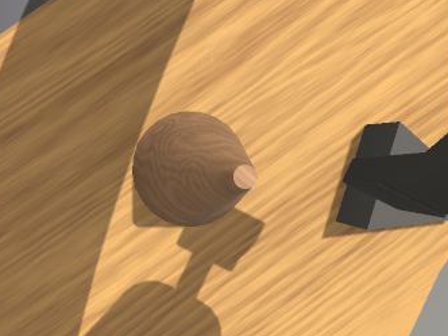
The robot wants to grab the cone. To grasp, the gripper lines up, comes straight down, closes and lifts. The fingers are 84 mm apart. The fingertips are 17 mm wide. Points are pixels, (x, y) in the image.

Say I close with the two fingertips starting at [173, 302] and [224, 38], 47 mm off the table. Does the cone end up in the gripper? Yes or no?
Yes
